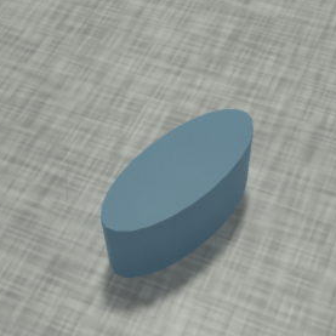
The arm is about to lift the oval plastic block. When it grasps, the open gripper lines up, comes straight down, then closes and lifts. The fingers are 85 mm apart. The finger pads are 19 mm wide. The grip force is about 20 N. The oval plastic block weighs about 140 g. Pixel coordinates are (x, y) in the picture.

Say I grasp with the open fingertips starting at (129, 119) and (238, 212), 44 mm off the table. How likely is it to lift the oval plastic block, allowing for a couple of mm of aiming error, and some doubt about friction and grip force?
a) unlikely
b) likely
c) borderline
c
